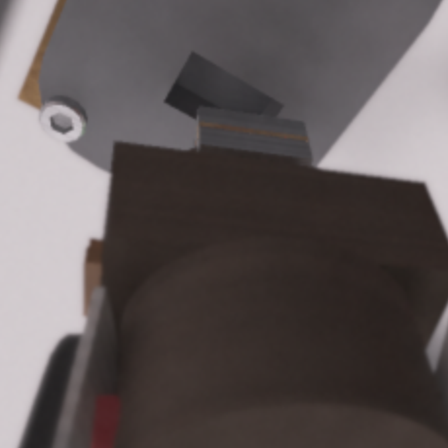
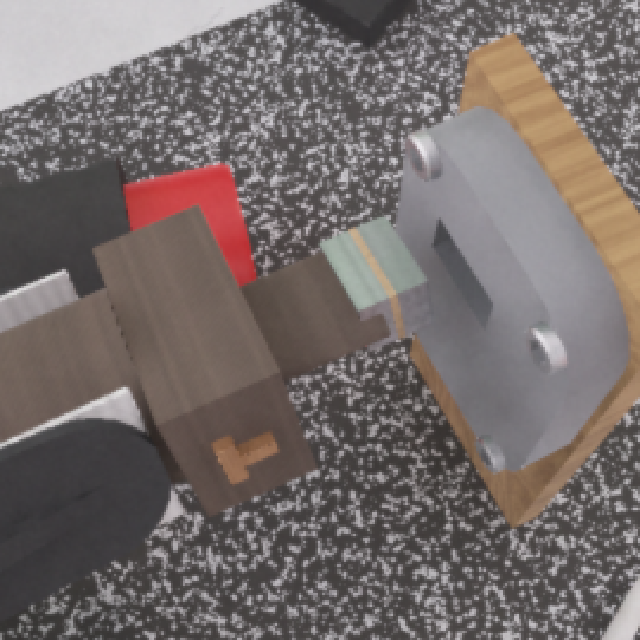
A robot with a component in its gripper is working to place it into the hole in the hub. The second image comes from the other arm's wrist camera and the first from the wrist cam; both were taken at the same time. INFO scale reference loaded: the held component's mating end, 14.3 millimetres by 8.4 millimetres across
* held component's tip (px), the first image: (246, 140)
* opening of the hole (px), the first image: (224, 103)
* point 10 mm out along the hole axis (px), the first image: (220, 141)
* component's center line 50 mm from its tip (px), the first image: (282, 429)
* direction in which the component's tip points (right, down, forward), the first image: [-0.11, -0.71, 0.70]
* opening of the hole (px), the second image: (461, 274)
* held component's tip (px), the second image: (410, 268)
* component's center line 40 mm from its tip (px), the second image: (139, 385)
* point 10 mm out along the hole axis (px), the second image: (397, 305)
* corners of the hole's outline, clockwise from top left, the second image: (438, 216), (493, 304), (484, 330), (432, 246)
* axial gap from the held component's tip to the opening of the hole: 5.8 mm
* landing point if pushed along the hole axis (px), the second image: (447, 250)
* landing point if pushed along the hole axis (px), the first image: (247, 118)

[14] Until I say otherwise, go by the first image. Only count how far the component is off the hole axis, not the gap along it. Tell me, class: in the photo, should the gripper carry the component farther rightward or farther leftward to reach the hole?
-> It should carry it farther leftward.

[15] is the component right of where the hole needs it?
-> yes

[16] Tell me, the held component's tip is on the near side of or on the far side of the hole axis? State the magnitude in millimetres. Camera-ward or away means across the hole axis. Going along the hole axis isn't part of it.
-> far side, 2.0 mm

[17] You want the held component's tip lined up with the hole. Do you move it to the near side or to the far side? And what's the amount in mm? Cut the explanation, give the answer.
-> near side, 2.0 mm

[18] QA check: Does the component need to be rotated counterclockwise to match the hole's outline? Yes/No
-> No

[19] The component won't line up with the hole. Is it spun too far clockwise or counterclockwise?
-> It's spun 21° too far counterclockwise.

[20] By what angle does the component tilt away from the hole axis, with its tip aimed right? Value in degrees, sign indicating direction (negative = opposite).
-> -5

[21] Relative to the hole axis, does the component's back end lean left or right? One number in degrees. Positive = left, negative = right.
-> -5

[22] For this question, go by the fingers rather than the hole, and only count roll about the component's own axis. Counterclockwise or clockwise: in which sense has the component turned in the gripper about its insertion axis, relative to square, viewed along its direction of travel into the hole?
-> Clockwise

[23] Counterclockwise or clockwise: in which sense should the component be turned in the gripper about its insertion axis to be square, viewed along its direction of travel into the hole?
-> Counterclockwise

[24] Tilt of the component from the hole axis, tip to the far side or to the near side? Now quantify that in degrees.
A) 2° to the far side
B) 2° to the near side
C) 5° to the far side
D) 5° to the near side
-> A

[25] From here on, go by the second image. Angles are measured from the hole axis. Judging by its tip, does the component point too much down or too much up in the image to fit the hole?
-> down

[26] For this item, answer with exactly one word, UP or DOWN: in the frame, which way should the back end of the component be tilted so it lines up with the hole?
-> DOWN
